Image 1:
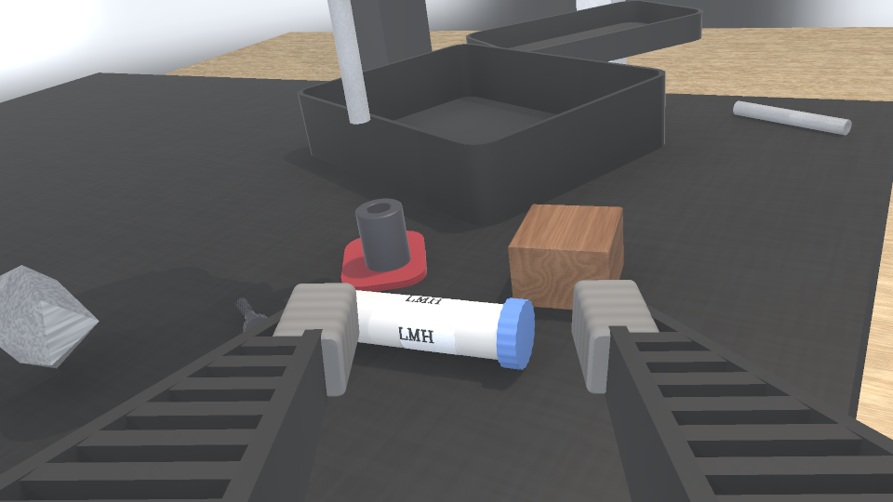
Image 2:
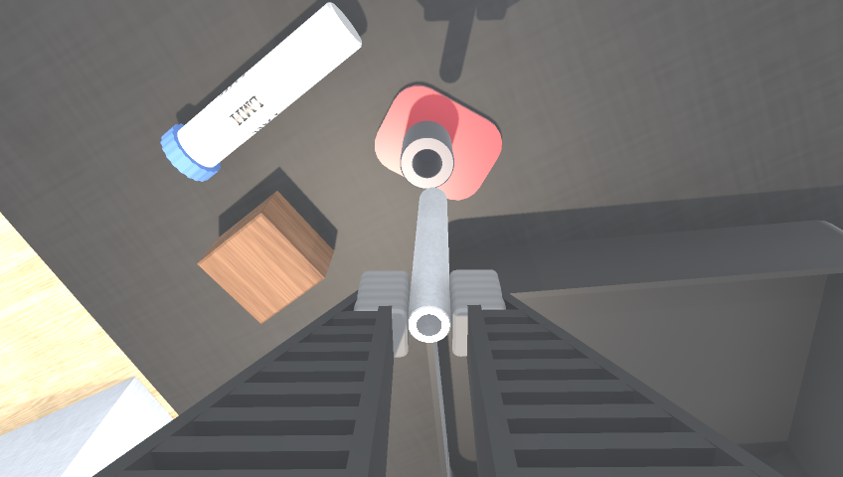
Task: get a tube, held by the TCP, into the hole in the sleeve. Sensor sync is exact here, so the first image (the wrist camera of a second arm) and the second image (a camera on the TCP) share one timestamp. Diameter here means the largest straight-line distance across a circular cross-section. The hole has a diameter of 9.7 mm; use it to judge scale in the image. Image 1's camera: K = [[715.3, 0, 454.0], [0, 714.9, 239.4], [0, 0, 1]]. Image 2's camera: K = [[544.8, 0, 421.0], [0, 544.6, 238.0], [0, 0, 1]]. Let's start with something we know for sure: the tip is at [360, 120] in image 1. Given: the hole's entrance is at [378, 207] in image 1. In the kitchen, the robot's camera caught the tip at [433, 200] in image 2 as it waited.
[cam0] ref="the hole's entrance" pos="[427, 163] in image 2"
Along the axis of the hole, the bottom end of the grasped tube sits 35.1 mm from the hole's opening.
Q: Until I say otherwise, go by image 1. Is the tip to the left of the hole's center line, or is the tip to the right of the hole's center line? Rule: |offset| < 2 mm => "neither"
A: neither
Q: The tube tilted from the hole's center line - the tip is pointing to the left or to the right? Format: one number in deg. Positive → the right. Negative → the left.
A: 0
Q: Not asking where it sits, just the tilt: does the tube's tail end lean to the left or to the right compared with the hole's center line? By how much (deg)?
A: 0°
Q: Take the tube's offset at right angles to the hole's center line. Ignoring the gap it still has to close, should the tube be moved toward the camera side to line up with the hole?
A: Yes
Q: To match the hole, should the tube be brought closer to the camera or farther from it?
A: Closer
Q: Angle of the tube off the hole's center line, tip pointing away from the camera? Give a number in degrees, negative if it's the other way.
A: 1
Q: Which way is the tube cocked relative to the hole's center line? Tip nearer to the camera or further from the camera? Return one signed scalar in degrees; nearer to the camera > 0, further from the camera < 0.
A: -1
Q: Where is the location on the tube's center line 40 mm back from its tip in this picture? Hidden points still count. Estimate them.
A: [340, 8]
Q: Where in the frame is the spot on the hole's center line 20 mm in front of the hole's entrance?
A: [369, 159]
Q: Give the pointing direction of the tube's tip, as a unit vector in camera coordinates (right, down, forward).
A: [0.11, 0.88, 0.47]
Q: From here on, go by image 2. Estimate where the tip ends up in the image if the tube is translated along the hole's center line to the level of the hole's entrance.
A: [431, 163]
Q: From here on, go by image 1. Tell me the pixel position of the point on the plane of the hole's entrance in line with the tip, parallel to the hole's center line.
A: [376, 206]
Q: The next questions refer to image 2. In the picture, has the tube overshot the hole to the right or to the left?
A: It has overshot to the right.
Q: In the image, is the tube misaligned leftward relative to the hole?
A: No
